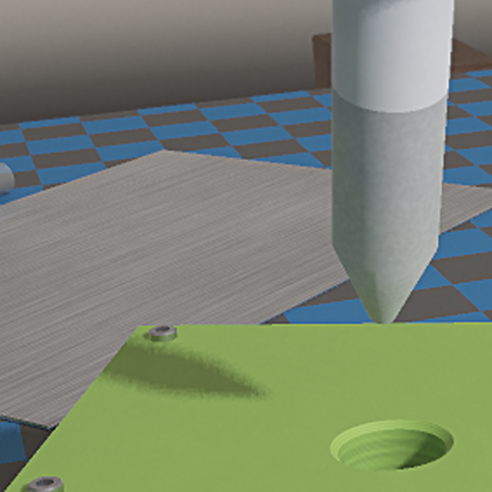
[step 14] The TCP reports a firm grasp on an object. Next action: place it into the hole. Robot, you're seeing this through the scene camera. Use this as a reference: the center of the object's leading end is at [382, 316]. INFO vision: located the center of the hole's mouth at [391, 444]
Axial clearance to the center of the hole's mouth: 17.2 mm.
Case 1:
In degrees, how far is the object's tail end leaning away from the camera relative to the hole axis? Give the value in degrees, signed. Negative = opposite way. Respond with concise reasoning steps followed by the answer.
If it were straight, the object would be seen about 71° from end-on
It's seen about 52° from end-on
Its tail end leans 71 - 52 = 19° closer to the camera, so its lower end points farther from the camera
So: -19
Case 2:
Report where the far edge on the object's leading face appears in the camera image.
[382, 308]
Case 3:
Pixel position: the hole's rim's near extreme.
[393, 466]
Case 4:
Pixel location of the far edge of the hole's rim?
[390, 422]
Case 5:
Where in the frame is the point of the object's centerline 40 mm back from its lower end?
[392, 20]
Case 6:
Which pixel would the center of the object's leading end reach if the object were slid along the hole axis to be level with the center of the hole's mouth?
[391, 441]
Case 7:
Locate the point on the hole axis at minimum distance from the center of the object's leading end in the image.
[383, 318]
